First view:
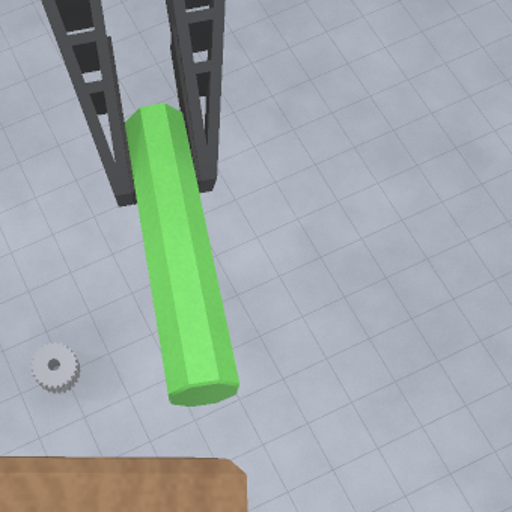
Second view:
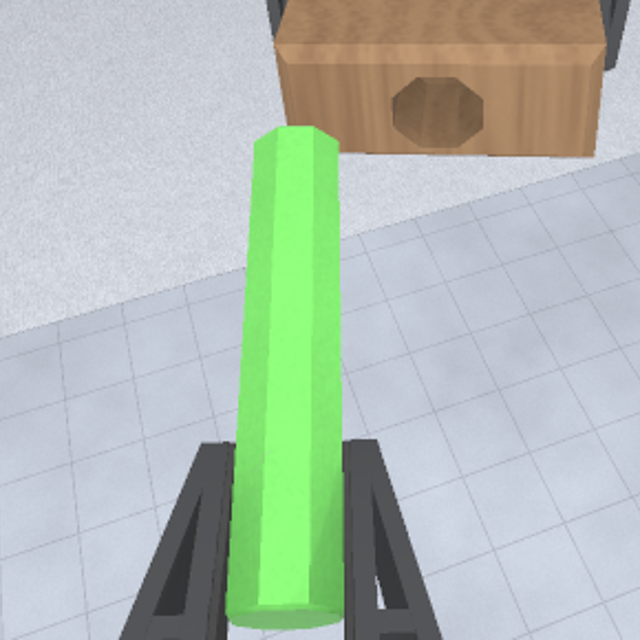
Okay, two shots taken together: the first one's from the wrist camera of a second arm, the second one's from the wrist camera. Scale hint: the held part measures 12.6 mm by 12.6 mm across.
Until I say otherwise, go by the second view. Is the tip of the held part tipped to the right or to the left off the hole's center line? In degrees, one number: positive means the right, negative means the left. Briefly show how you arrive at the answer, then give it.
Tip at [297, 149]
50 mm back along its center line: [288, 495]
If it were straight, that would be at [217, 450]
The difference has a component of 73.3 px to the right
At about 8.86 px/mm, that's 73.3 / 8.86 = 8.3 mm
Its rear end leans asin(8.3 / 50) = 10° that way, so its tip points to the left
Final answer: -10
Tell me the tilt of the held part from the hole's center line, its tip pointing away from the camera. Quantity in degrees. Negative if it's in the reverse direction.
-12
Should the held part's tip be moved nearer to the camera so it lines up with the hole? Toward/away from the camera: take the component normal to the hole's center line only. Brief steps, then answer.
The second view: tip at [297, 149], hole at [437, 113]
The first view: tip at [204, 395], hole at [87, 457]
Let g be the gap along the axis, d the offset away from the second view's camera, and s the offset to the right in the second view
s ≈ -20.6 mm
In the second view it looks 7.1 mm out along the axis: 0.63 g + 0.77 d + 0.09 s = 7.1
In the first view it looks 10.9 mm out along the axis: 1.0 g + 0.01 d = 10.9
Solving: g = 10.9 mm, d = 2.7 mm
Final answer: Yes
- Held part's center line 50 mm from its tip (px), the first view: [162, 171]
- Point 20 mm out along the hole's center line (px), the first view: [88, 346]
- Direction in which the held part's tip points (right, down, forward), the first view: [0.12, 0.91, -0.40]
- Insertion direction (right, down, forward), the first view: [-0.01, 0.98, -0.18]
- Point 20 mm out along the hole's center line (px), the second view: [430, 201]
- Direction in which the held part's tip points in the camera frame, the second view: [-0.03, -0.77, 0.63]
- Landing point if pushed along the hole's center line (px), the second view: [308, 104]
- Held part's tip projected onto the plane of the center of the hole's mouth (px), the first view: [205, 458]
